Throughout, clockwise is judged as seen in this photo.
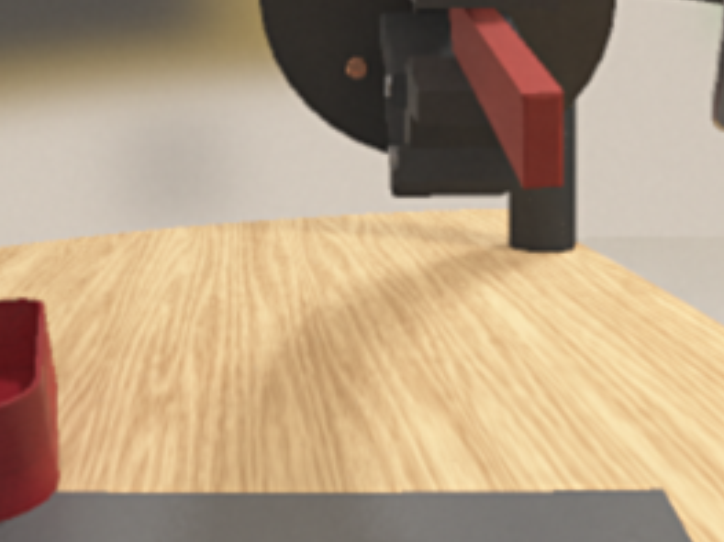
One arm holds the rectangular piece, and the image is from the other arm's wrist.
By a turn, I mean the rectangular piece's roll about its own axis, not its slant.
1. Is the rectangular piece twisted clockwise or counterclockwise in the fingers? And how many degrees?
counterclockwise, 4.2°
